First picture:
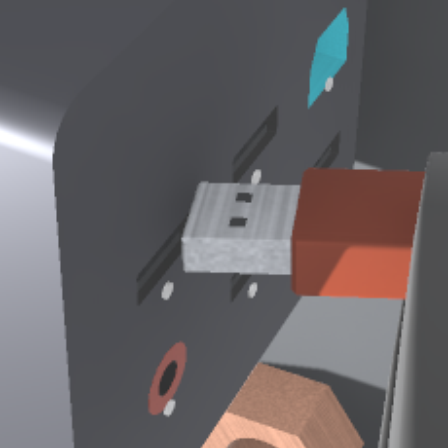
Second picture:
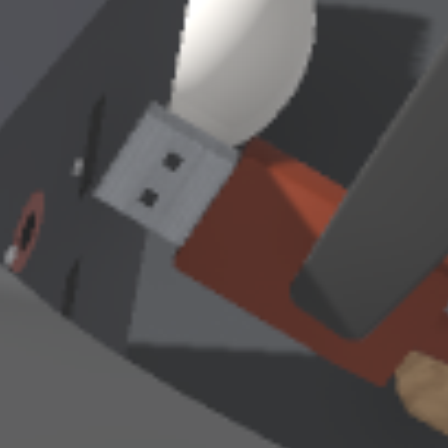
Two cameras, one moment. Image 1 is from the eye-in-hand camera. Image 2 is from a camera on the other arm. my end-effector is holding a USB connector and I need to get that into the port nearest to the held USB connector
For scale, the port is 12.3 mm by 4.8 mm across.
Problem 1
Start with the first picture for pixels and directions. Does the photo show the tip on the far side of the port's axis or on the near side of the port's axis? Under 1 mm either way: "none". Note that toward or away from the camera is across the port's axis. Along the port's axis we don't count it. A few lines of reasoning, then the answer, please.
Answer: The first picture: tip at [191, 225], port at [165, 257]
The second picture: tip at [121, 147], port at [92, 146]
Let g be the gap along the axis, d the offset away from the first picture's camera, and s the offset downward in the first picture
s ≈ -4.2 mm
In the first picture it looks 1.4 mm out along the axis: 0.93 g + 0.37 d + 0.01 s = 1.4
In the second picture it looks -0.7 mm across the axis (down is positive): 0.96 d - 0.28 s = -0.7
Solving: g = 2.3 mm, d = -2.0 mm
Answer: near side
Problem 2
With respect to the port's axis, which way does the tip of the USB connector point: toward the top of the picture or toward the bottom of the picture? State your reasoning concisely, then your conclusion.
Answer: Tip at [191, 225]
20 mm back along its center line: [369, 231]
If it were straight, that would be at [354, 283]
The difference has a component of 55.5 px toward the top of the picture
At about 9.22 px/mm, that's 55.5 / 9.22 = 6.0 mm
Its back end leans asin(6.0 / 20) = 17° that way, so its tip points toward the bottom of the picture
Answer: down
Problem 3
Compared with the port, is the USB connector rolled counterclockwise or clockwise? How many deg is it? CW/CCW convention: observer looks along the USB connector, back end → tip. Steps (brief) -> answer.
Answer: Across its tip, its midline runs from [190, 208] to [191, 242]
Matched to the port, that would run from [189, 210] to [192, 240]
So it's rolled about 10° clockwise
Answer: clockwise, 10°
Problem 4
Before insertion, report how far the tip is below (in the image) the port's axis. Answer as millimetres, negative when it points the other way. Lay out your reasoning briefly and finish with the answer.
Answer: Tip at [191, 225], port at [165, 257]
Gap along the axis ≈ 2.3 mm
Pushed straight in, it lands at [173, 219]
Its miss has a component of 38.4 px toward the top of the picture
Scale that way ≈ 9.04 px/mm
Offset = 38.4 / 9.04 = 4.2 mm
Answer: -4.2
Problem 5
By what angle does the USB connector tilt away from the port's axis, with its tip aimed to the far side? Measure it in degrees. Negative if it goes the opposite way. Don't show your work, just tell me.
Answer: -11
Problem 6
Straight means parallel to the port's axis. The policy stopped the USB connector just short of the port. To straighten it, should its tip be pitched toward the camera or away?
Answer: Its tip should be pitched away from the camera.
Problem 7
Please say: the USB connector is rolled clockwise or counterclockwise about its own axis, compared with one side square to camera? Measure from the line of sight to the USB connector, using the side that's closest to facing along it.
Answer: counterclockwise
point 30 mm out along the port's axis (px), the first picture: [410, 346]
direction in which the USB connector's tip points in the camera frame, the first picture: [-1.00, -0.03, 0.02]
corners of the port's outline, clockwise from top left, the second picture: [106, 89], [92, 182], [78, 201], [92, 108]
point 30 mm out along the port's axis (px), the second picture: [351, 216]
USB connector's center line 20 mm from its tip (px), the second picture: [270, 236]
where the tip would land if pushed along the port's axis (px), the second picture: [103, 142]
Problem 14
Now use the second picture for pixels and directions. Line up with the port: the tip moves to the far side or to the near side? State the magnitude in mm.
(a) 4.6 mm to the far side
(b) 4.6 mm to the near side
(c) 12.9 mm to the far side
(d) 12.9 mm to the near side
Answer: b
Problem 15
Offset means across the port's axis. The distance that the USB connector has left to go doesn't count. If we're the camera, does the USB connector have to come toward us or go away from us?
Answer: toward us
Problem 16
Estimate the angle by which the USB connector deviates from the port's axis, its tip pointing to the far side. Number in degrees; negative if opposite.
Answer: -14
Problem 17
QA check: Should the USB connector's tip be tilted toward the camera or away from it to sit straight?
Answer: The tip should be tilted 14° away from the camera.
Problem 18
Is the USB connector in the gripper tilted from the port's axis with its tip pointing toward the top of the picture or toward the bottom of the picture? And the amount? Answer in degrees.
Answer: up, 15°
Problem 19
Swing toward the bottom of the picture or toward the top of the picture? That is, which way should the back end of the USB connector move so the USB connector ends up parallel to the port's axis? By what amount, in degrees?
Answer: up, 15°
